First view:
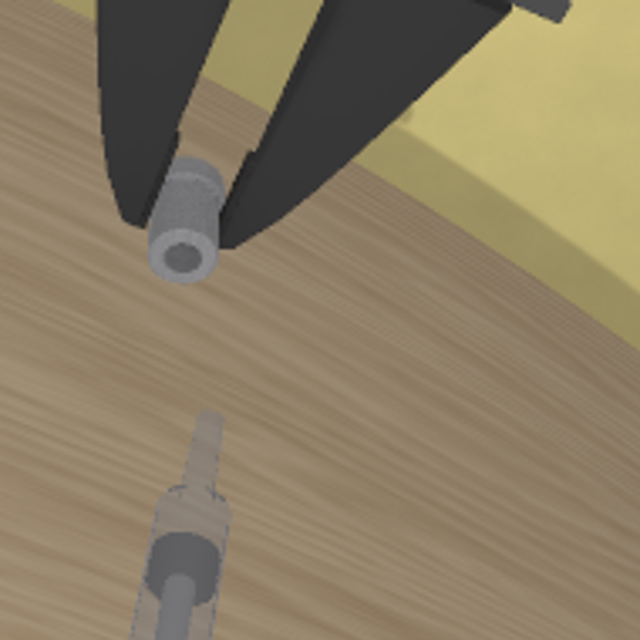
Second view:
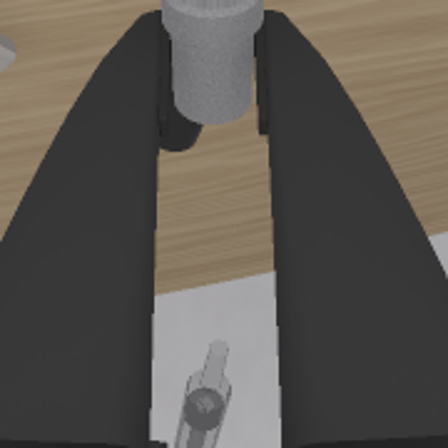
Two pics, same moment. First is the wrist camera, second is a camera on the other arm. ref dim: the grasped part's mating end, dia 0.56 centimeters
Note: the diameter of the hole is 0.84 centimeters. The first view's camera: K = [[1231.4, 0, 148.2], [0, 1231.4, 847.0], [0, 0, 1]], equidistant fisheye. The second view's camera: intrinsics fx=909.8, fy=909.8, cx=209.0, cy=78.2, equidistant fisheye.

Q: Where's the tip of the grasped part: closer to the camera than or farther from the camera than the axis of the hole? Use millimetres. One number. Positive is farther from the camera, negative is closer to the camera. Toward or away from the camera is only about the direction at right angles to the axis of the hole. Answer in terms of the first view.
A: -16.4

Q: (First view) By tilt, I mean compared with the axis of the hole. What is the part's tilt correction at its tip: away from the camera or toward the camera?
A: The tip needs 2° toward the camera.

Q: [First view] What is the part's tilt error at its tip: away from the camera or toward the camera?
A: The tip is off by 2° away from the camera.
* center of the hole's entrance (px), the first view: [182, 258]
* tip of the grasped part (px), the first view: [210, 419]
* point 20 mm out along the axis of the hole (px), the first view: [180, 315]
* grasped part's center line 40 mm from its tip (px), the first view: [178, 595]
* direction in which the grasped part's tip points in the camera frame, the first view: [0.15, -0.88, 0.46]
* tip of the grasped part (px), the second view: [219, 347]
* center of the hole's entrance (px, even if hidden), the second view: [213, 97]
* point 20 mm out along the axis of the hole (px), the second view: [213, 164]
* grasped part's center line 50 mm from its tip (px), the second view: [198, 432]
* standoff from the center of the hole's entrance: 67.4 mm
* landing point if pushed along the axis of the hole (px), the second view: [219, 165]
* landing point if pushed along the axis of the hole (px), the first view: [212, 198]
